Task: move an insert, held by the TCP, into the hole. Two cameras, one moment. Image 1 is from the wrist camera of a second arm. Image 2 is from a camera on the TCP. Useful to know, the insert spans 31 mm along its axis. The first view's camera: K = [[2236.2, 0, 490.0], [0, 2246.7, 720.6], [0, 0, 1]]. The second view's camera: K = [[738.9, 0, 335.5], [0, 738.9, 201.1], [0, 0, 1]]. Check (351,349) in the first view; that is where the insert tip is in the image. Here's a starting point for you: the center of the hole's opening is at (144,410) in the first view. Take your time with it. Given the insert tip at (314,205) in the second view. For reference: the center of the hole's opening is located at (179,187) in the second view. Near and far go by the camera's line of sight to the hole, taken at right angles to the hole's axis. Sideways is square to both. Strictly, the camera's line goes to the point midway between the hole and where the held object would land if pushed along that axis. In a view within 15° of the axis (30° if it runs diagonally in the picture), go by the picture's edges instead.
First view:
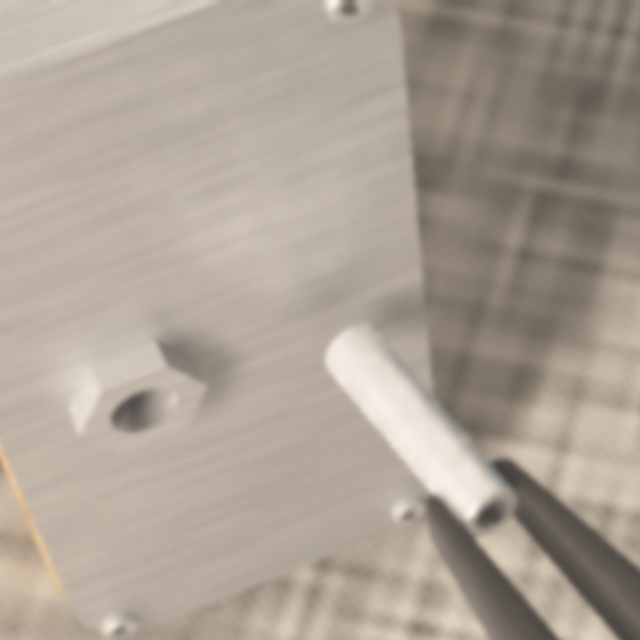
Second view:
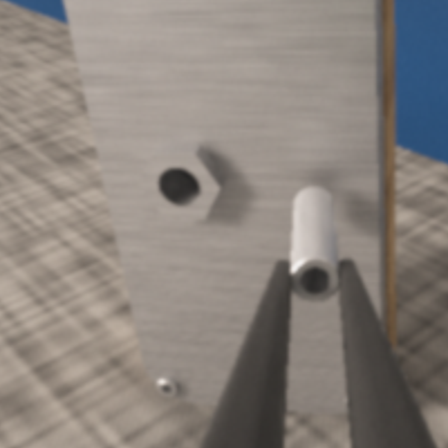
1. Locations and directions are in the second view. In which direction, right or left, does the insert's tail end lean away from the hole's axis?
Right
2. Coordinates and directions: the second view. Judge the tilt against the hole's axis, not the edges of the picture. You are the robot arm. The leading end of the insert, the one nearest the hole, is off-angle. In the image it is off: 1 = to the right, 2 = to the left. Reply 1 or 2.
2
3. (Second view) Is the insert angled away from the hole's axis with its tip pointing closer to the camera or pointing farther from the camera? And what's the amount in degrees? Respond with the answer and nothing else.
Farther, 12°
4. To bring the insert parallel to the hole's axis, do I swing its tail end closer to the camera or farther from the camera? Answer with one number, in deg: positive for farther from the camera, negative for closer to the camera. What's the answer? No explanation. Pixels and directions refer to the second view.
12
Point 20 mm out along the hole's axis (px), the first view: (202,543)
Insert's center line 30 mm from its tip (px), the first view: (485,506)
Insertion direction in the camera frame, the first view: [-0.40, -0.84, 0.37]
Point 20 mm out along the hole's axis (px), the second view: (141,241)
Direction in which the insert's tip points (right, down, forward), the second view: [-0.03, -0.36, 0.93]
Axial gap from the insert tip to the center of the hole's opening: 1.0 mm
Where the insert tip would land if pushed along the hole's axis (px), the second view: (315,202)
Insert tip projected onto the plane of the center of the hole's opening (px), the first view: (348,343)
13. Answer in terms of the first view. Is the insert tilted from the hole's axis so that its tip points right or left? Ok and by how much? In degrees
Left, 11°
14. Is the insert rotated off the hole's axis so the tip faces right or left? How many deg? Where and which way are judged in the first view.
Left, 11°
